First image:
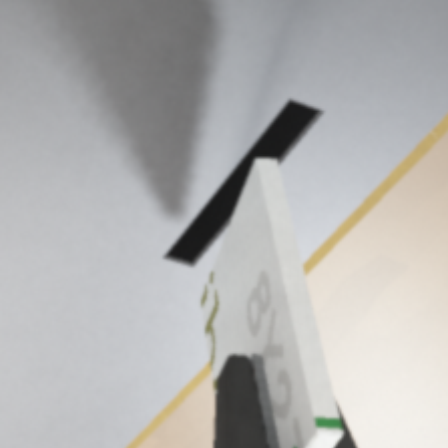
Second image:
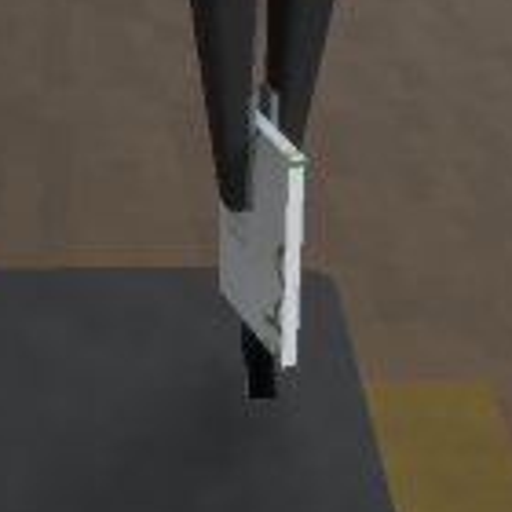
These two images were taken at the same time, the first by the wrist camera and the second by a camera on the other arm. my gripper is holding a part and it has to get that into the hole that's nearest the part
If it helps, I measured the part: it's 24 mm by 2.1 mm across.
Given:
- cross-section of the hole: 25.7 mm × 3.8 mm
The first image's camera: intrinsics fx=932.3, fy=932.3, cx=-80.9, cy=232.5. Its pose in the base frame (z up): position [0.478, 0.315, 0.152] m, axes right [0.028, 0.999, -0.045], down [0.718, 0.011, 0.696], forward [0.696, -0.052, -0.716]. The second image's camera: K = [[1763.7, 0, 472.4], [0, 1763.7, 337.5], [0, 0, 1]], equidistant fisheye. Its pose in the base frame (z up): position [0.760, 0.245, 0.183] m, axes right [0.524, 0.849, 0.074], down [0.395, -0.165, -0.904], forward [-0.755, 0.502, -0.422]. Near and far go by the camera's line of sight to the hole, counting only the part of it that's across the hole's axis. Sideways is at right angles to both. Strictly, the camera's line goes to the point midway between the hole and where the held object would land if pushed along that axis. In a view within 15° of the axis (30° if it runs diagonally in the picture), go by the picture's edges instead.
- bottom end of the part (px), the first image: (234, 233)
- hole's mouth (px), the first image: (237, 190)
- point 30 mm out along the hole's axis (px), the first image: (301, 403)
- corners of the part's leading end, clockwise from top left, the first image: (255, 156), (276, 158), (217, 298), (200, 297)
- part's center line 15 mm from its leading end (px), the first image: (255, 343)
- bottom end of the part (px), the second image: (255, 326)
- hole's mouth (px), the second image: (258, 357)
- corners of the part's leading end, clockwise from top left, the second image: (218, 289), (231, 287), (295, 365), (281, 368)
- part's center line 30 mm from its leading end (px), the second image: (261, 135)
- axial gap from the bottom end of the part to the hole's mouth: 5.9 mm
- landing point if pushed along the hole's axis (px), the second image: (254, 362)
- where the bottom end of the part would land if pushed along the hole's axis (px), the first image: (225, 198)

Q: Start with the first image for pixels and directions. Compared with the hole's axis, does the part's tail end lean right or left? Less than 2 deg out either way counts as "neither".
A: left

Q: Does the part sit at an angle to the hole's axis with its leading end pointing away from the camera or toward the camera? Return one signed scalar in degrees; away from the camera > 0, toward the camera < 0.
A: -4

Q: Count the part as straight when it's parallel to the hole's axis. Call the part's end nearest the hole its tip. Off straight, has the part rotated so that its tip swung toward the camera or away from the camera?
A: Toward the camera

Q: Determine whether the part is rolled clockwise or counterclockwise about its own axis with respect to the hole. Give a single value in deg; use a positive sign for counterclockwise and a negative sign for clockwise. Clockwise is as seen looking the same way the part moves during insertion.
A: +19

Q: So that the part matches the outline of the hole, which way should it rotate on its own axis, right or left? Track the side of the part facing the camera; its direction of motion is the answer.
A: right

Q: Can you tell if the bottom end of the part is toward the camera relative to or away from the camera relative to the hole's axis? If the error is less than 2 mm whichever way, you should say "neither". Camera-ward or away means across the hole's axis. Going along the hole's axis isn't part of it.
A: neither

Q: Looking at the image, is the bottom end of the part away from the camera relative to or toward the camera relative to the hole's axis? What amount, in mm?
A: away, 0.8 mm
